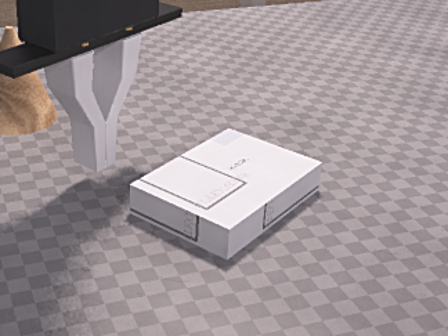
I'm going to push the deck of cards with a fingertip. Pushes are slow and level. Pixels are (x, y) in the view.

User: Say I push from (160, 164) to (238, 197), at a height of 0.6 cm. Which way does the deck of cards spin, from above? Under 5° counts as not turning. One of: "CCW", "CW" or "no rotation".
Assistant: no rotation
